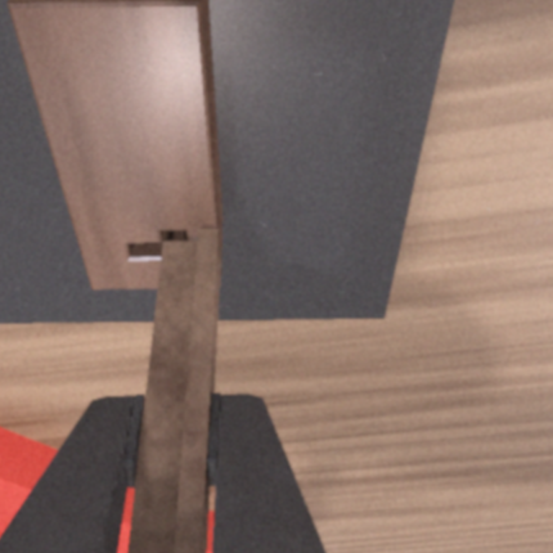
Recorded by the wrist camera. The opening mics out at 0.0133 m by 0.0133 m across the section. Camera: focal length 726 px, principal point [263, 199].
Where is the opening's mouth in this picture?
[158, 251]
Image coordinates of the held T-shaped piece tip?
[191, 245]
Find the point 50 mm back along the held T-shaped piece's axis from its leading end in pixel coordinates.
[172, 482]
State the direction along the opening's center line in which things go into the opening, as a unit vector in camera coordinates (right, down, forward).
[-0.02, -0.74, 0.68]
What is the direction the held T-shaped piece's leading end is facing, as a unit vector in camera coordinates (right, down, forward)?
[0.00, -0.74, 0.68]
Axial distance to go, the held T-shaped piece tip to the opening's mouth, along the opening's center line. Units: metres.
0.0024 m
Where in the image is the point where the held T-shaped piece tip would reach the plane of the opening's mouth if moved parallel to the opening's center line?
[192, 236]
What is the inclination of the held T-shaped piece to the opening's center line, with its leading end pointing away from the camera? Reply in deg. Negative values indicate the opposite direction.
0
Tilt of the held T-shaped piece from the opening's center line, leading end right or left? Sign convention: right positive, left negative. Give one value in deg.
+1
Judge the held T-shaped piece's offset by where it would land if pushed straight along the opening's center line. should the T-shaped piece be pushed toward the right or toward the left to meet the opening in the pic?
toward the left
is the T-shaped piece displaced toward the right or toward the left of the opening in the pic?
toward the right
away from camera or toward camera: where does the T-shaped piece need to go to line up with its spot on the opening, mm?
away from camera, 6.0 mm
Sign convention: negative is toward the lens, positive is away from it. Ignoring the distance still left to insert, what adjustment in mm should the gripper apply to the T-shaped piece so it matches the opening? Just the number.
6.0
